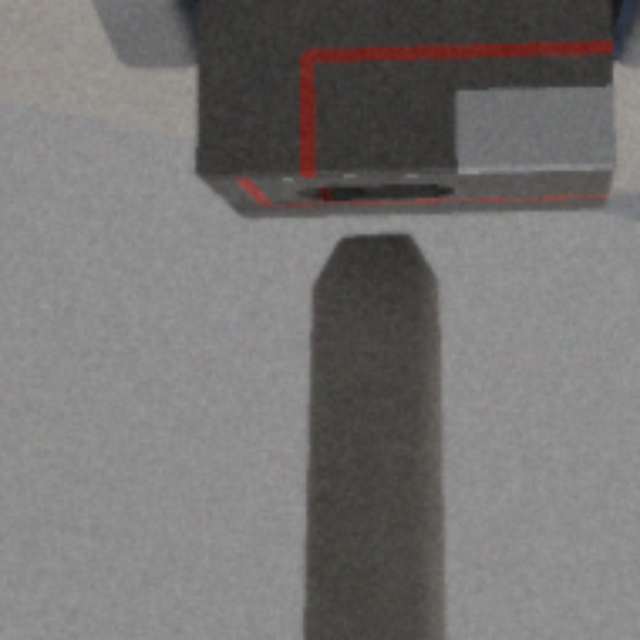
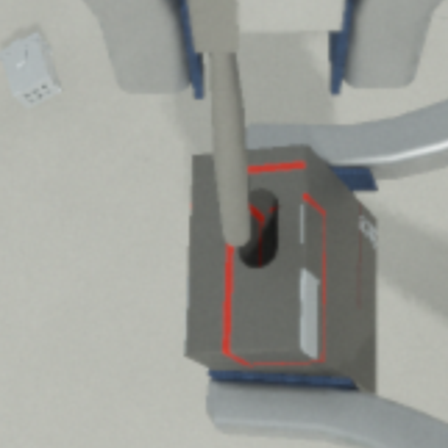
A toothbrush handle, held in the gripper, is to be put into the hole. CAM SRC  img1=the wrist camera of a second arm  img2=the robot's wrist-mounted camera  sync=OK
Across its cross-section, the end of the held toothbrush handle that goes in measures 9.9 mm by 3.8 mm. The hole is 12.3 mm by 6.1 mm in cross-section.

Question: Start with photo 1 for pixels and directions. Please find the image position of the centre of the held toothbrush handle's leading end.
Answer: (375, 240)
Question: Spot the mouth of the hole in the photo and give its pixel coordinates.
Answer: (376, 192)
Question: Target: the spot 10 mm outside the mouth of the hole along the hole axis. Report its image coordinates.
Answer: (377, 320)
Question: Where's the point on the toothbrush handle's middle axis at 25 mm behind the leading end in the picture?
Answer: (374, 550)
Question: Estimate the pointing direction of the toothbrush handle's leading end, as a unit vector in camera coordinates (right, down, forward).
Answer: [-0.03, -0.86, 0.50]
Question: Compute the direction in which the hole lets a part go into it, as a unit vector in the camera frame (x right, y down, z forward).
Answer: [-0.02, -0.98, 0.19]
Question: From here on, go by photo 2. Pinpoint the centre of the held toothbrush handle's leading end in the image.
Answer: (237, 220)
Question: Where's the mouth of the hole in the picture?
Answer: (258, 228)
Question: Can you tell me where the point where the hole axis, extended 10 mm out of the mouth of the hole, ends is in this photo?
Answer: (233, 208)
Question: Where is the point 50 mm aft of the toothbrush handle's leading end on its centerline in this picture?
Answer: (225, 94)
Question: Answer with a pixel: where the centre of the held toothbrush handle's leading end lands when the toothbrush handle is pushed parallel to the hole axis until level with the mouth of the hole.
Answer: (245, 227)
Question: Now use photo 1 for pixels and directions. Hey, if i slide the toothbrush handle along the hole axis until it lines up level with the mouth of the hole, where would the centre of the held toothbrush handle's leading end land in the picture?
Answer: (375, 197)
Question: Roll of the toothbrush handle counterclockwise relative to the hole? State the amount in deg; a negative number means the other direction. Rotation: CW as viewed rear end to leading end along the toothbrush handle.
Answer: 3
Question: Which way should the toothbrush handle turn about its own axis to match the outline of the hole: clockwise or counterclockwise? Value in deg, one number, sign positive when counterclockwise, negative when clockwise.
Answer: -3
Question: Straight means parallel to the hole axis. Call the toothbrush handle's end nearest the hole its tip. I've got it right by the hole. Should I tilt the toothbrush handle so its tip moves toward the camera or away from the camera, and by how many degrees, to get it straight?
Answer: Tip toward the camera, 20°
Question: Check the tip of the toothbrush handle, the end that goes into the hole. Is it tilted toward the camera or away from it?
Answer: Away from it
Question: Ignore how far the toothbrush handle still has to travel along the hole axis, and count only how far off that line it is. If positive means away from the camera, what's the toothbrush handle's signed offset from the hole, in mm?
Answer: +2.0 mm
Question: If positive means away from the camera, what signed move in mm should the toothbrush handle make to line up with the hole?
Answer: -2.0 mm
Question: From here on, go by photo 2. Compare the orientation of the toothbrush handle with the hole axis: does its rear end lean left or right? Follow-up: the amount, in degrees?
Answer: Right, 19°
